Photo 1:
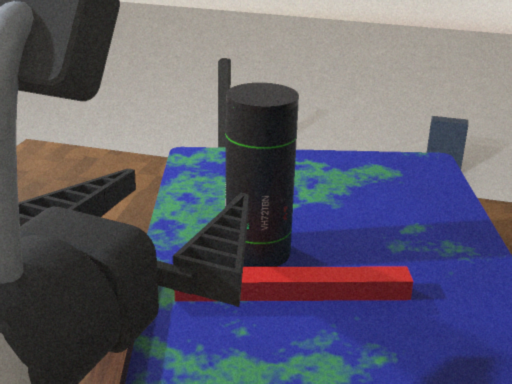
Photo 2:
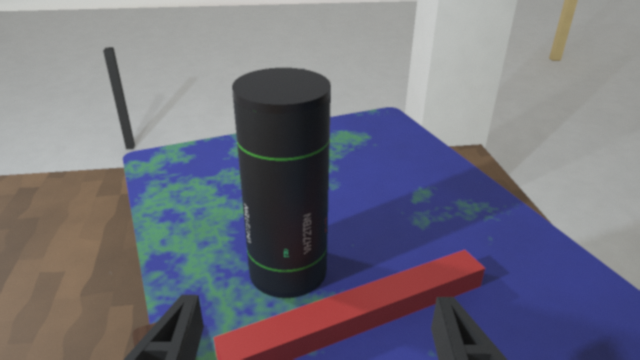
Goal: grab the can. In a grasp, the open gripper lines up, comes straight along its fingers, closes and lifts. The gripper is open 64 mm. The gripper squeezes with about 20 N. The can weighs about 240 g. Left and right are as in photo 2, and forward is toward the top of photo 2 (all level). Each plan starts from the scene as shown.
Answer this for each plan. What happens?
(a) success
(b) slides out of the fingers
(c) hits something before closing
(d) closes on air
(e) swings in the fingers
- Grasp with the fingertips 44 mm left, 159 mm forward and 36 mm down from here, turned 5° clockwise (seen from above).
c
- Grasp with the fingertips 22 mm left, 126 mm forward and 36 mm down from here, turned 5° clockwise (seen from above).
d
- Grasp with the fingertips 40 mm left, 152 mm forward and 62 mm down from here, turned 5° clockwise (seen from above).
c
